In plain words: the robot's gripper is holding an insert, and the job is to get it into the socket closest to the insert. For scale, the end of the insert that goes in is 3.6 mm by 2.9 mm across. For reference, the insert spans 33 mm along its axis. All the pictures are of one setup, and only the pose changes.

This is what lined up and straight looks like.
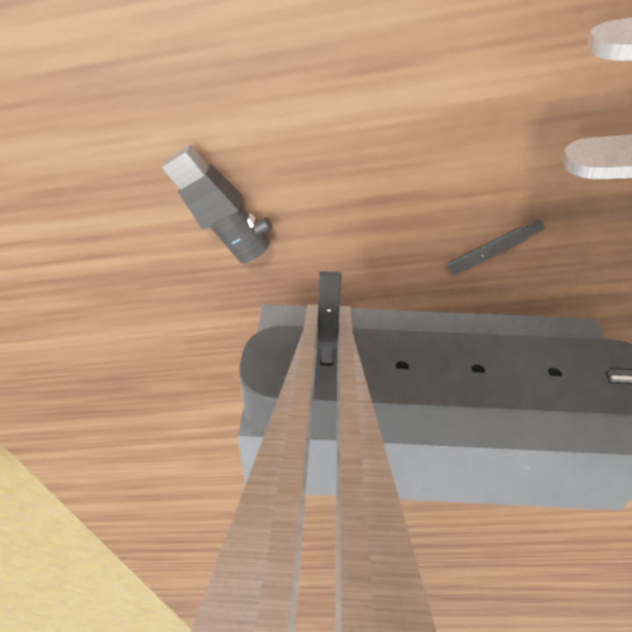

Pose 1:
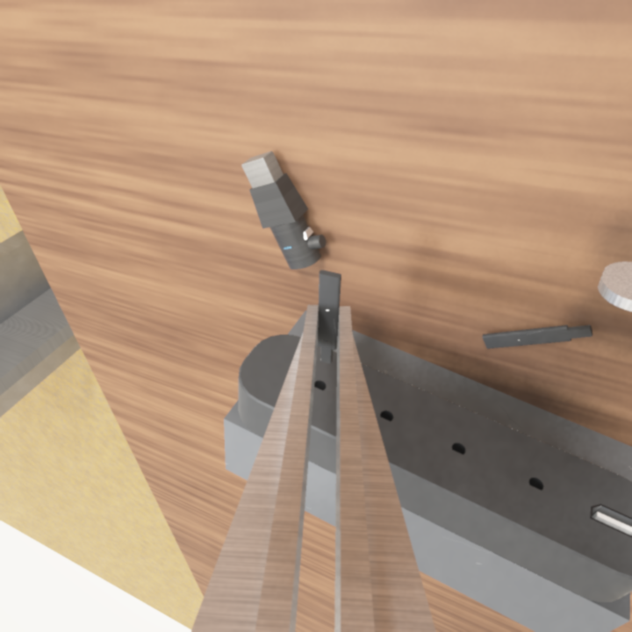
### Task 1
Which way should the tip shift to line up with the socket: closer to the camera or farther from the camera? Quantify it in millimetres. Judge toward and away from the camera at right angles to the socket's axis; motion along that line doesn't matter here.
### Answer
0.9 mm closer
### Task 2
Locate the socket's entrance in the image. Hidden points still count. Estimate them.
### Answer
(319, 385)

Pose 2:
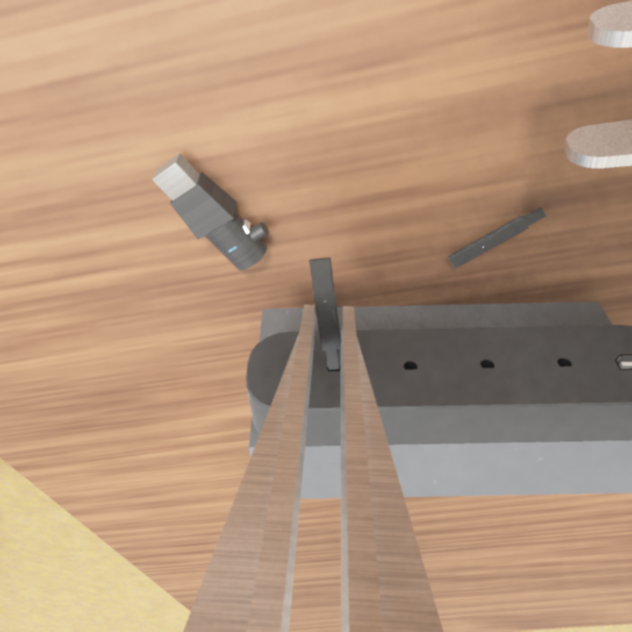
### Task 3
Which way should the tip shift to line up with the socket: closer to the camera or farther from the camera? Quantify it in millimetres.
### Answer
2.0 mm farther
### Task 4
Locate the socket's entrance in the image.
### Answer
(333, 367)
